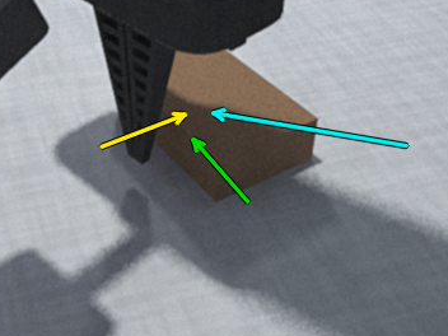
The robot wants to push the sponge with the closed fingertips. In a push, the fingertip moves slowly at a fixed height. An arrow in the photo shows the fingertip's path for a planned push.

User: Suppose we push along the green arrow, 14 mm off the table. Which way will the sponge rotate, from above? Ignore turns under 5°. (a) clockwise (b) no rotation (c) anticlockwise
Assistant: a
